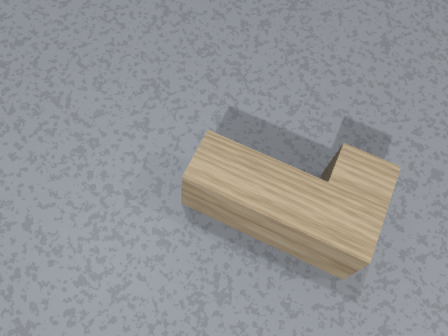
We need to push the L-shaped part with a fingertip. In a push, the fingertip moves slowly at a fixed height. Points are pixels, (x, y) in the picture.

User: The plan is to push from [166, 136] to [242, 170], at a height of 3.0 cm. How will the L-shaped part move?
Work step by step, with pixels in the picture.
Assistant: In the picture, it goes mostly right.
The center of mass is at [291, 201]. Projected to the push's height, it's at [298, 191].
The push's line passes through the center of mass.
Pushing right, through the center of mass, slides it with almost no turn.
Answer: It slides along with almost no turn.
